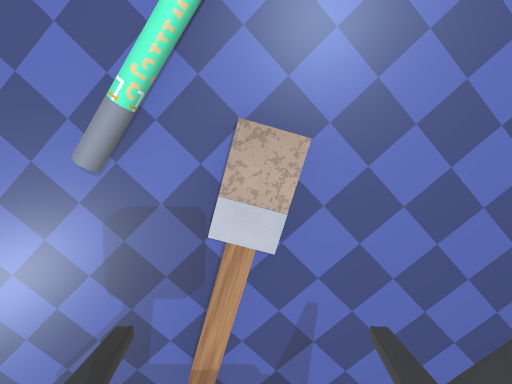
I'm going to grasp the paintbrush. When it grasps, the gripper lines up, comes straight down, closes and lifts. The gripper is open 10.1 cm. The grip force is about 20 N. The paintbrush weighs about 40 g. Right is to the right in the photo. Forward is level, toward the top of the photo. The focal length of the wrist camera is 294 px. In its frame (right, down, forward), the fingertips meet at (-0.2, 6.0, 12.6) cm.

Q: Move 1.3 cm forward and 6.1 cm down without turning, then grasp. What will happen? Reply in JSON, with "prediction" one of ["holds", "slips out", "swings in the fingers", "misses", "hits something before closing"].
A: {"prediction": "holds"}

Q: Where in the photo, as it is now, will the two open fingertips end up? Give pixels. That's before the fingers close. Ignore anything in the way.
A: (171, 243) and (333, 243)
